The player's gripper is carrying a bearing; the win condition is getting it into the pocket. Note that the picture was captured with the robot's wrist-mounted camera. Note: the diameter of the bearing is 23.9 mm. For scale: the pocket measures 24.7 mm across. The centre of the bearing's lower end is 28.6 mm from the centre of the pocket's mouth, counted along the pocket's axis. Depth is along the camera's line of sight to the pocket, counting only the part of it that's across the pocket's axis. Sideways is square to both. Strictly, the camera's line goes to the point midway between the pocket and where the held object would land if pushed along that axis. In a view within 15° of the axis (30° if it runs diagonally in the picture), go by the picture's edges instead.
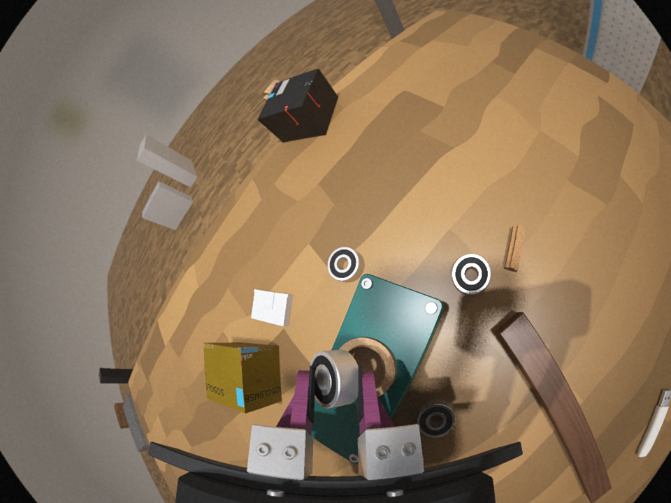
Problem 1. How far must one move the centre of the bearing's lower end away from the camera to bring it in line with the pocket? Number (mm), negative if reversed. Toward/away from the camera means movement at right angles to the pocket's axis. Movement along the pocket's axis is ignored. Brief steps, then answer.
Leading end at (342, 377), pocket at (362, 369)
Gap along the axis ≈ 28.6 mm
Pushed straight in, it lands at (366, 365)
Its miss has a component of 5.2 px towards the camera
Scale that way ≈ 1.76 px/mm
Offset = 5.2 / 1.76 = 3.0 mm
Final answer: 3.0
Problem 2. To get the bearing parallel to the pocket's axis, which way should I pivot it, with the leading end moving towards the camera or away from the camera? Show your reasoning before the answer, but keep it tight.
If it were straight, the bearing would be seen about 29° from end-on
It's seen about 56° from end-on
Its tail end leans 56 - 29 = 27° away from the camera, so its leading end points towards the camera
Final answer: away
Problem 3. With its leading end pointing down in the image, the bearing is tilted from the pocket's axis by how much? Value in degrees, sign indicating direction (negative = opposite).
16
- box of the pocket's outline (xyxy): [341, 346, 385, 391]
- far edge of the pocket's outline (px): (344, 379)
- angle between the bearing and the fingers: 74°
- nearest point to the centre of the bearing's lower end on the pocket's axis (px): (338, 382)
